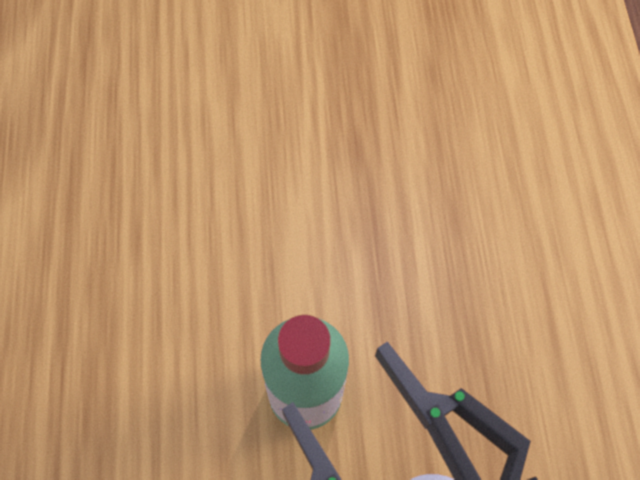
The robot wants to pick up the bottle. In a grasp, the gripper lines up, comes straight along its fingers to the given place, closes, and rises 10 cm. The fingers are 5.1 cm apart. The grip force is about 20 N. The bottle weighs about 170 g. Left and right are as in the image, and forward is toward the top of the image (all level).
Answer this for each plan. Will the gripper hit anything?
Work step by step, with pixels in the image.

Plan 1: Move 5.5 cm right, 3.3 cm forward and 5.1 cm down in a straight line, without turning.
Path of the gripper's tip: (335, 378) to (424, 342)
Height above the table: 14.3 cm to 9.2 cm
Nothing is in the way.
Answer: No
